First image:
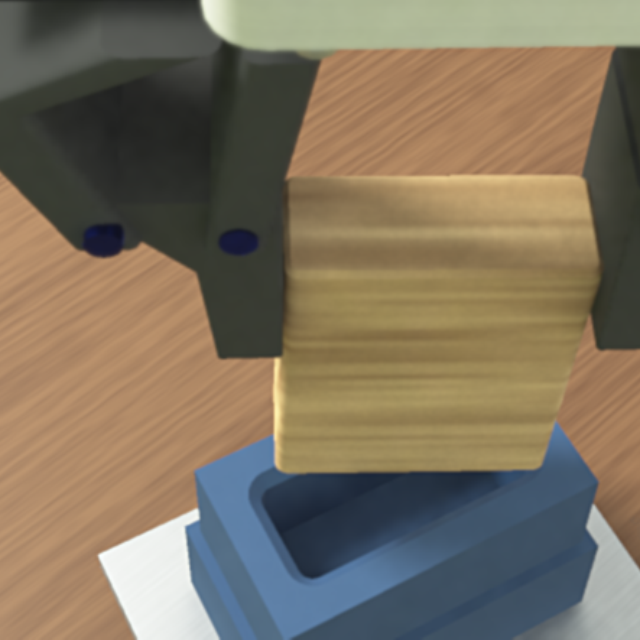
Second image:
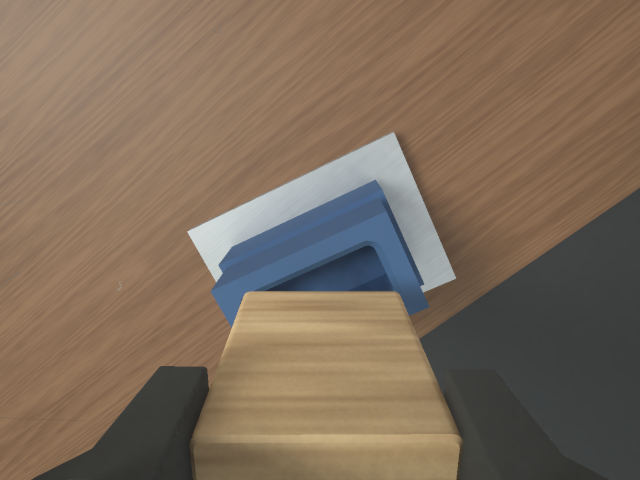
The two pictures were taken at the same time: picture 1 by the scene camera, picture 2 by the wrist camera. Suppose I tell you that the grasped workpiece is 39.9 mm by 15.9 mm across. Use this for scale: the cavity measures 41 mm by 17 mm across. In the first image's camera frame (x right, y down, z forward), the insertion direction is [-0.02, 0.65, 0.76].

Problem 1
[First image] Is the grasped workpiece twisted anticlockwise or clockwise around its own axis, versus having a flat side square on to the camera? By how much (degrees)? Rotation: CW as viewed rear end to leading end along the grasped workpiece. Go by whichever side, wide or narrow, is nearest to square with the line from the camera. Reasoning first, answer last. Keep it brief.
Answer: Across its leading end, its midline runs from (279, 427) to (532, 424)
Square to the camera, that would run from (282, 402) to (532, 449)
So it's rolled about 13° anticlockwise
=> anticlockwise, 13°
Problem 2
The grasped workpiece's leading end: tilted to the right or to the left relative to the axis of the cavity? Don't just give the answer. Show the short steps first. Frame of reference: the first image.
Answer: Leading end at (406, 425)
50 mm back along its center line: (439, 233)
If it were straight, that would be at (425, 225)
The difference has a component of 14.8 px to the right
At about 7.86 px/mm, that's 14.8 / 7.86 = 1.9 mm
Its rear end leans asin(1.9 / 50) = 2° that way, so its leading end points to the left
=> left
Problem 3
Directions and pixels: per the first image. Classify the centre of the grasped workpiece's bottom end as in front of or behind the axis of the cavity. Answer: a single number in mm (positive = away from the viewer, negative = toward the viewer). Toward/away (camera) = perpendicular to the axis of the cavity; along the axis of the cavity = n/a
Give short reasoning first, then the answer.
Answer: The first image: leading end at (406, 425), cavity at (396, 476)
The second image: leading end at (321, 318), cavity at (319, 299)
Let g be the gap along the axis, d the offset away from the first image's camera, and s the offset to the right in the first image
s ≈ 0.8 mm
In the first image it looks 7.6 mm out along the axis: 0.48 g + 0.88 d = 7.6
In the second image it looks 4.9 mm out along the axis: 0.4 g - 0.91 d + 0.09 s = 4.9
Solving: g = 14.2 mm, d = 0.9 mm
=> +0.9
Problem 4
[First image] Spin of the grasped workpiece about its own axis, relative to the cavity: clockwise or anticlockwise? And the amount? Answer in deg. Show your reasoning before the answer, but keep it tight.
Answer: Across its leading end, its midline runs from (279, 427) to (532, 424)
Matched to the cavity, that would run from (293, 477) to (513, 376)
So it's rolled about 26° clockwise
=> clockwise, 26°
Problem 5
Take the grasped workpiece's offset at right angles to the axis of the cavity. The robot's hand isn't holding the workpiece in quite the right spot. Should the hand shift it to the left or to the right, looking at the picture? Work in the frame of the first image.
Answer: It should shift it to the left.
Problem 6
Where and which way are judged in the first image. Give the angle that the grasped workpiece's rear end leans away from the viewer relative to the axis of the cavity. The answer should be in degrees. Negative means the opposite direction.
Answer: -1
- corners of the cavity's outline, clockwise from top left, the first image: (255, 488), (479, 382), (535, 464), (306, 578)
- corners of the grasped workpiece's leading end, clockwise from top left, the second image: (246, 293), (397, 292), (394, 342), (249, 343)
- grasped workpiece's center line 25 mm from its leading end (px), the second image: (323, 374)
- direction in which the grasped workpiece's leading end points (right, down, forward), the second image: [-0.01, -0.30, 0.95]
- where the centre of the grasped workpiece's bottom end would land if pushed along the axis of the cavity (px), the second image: (322, 296)
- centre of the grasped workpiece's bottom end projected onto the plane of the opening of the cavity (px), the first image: (402, 471)
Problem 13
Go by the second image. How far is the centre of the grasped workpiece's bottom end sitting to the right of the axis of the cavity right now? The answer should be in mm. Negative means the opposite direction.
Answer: +0.9
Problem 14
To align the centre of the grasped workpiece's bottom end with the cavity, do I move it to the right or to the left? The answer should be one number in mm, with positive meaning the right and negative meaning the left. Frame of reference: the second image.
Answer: -0.9
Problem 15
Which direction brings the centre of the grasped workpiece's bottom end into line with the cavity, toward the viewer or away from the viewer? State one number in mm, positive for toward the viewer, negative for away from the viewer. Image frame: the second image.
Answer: -0.8
